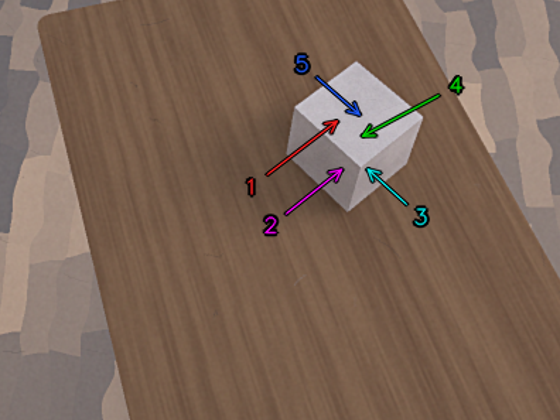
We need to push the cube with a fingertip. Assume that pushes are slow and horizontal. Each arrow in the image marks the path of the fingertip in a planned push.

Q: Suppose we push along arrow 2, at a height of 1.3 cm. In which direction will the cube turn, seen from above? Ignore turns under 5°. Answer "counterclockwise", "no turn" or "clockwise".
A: counterclockwise
